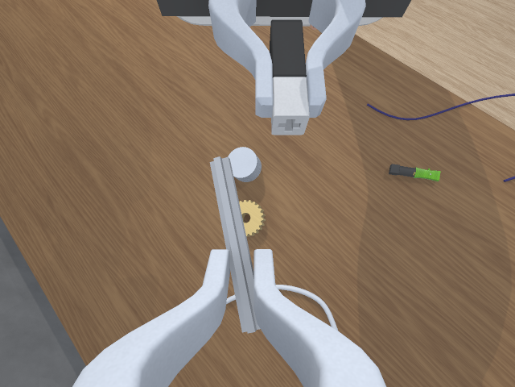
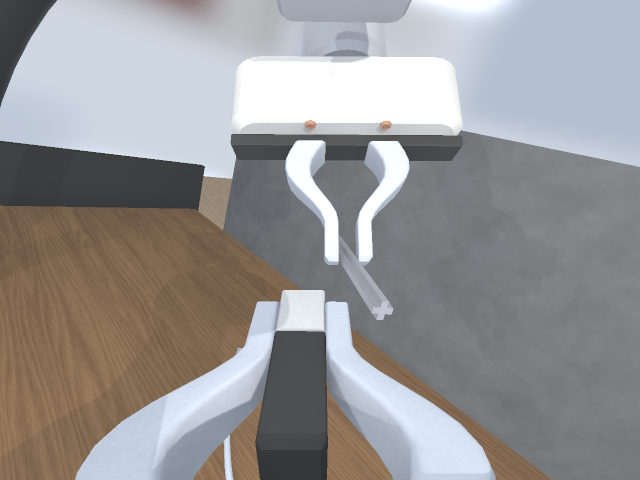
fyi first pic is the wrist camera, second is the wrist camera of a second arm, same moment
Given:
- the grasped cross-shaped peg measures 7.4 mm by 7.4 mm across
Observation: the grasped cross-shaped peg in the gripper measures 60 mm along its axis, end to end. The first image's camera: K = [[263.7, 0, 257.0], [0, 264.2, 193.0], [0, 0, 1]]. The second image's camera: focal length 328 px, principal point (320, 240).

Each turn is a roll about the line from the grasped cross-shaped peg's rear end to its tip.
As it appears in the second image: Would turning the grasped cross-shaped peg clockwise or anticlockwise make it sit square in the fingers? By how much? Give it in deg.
12° anticlockwise
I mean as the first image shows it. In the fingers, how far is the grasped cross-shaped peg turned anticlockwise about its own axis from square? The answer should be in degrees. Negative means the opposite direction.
12
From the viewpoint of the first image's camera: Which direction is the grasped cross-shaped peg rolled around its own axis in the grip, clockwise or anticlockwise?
anticlockwise
